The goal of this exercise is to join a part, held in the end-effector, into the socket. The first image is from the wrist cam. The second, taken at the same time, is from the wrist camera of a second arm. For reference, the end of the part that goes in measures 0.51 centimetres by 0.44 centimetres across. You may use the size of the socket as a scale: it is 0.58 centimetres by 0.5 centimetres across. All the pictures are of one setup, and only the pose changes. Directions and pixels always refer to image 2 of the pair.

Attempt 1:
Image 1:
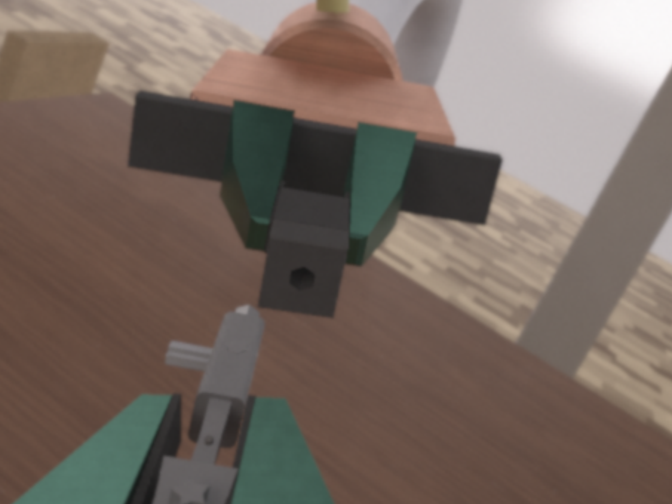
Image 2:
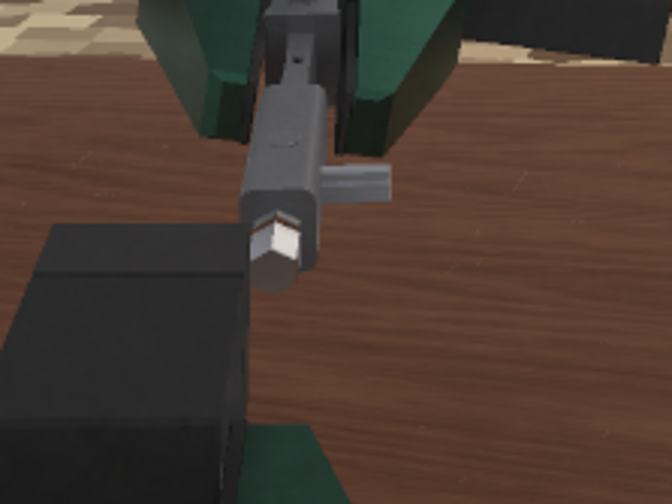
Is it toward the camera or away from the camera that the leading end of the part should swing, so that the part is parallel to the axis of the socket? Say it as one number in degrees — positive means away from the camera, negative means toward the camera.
-2
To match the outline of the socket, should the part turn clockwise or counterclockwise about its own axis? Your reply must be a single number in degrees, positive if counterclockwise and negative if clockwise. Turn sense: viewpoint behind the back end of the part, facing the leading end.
3
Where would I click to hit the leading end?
(272,272)

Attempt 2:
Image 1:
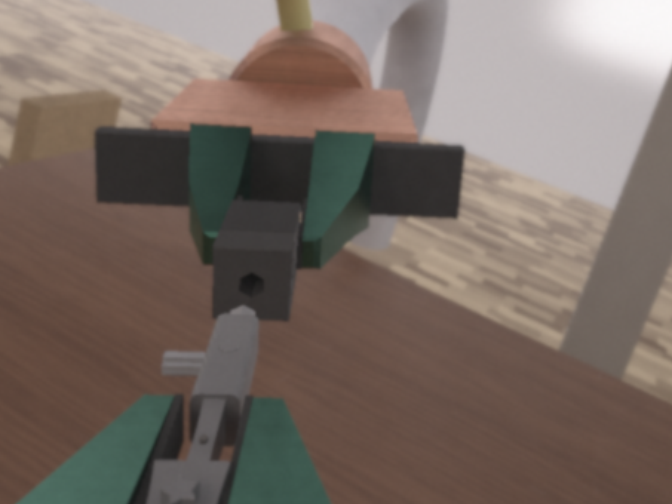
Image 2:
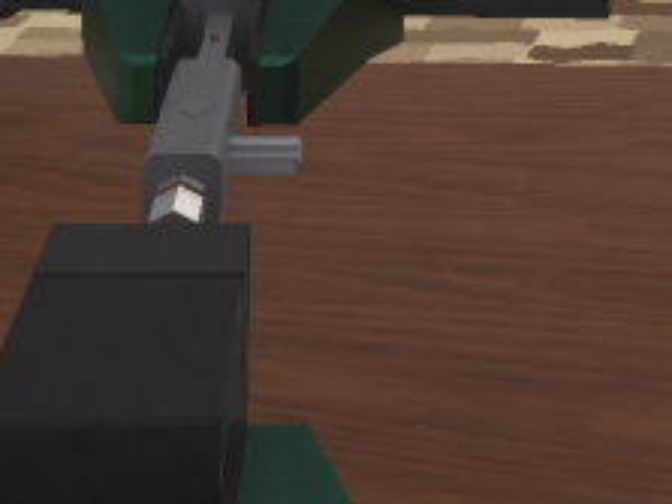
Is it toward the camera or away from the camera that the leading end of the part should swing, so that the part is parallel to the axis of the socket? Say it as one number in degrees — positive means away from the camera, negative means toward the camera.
0
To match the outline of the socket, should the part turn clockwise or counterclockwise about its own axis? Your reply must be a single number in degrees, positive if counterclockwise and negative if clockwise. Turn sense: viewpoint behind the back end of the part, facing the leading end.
0
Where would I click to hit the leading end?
(172,234)

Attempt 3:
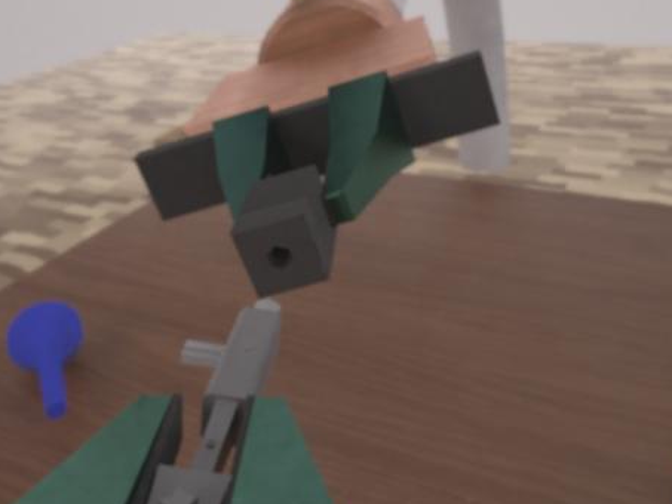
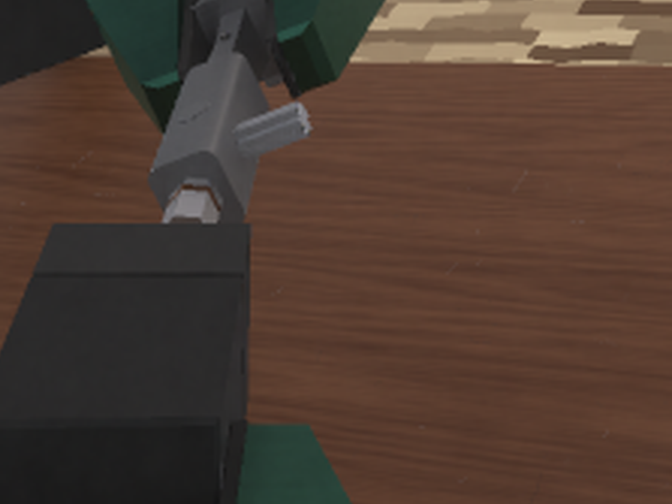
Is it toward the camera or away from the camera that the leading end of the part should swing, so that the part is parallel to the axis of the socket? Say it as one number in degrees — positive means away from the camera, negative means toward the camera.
-2
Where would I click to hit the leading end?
(185,236)

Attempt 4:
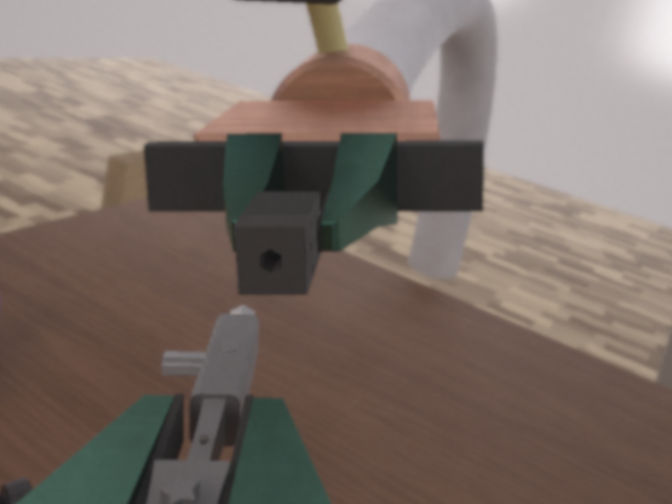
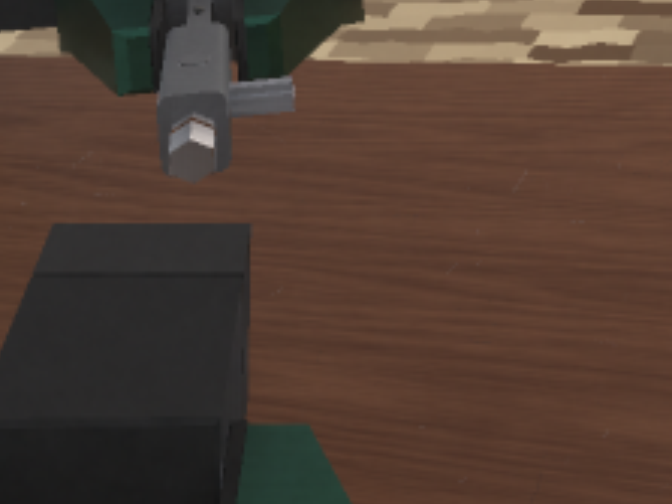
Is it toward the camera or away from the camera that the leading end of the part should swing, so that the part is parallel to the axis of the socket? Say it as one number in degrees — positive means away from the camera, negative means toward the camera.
5
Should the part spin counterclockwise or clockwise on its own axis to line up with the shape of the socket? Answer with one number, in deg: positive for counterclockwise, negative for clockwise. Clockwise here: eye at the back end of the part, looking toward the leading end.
5
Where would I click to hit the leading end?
(192,161)

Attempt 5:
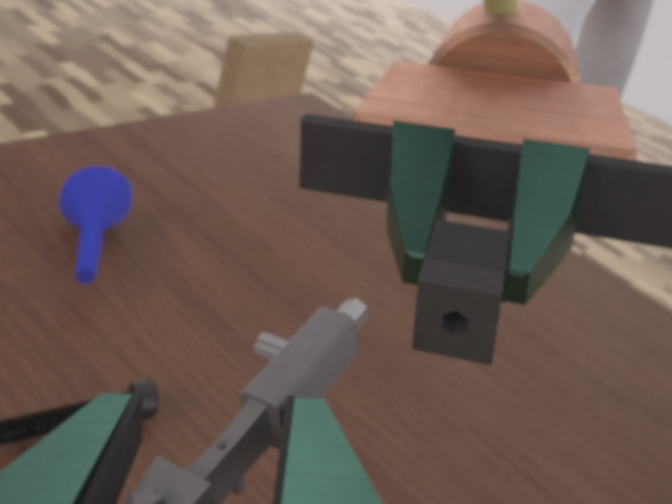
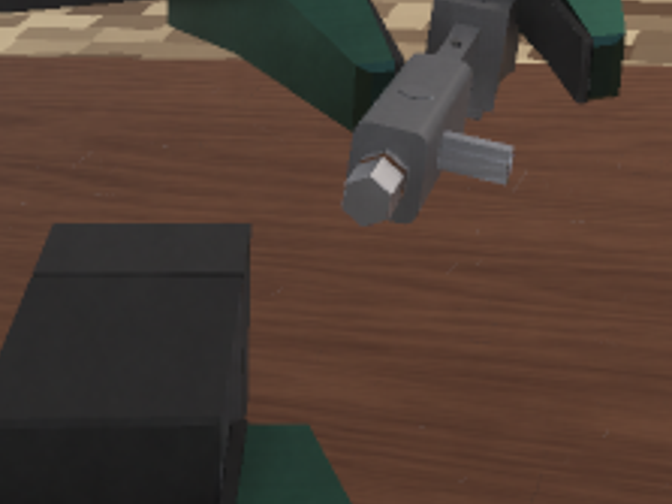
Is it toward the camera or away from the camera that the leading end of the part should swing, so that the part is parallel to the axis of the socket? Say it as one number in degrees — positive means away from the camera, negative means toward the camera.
4
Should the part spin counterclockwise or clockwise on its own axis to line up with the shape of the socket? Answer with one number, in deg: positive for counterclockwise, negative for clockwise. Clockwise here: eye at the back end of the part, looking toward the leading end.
-6
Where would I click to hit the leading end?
(366,201)
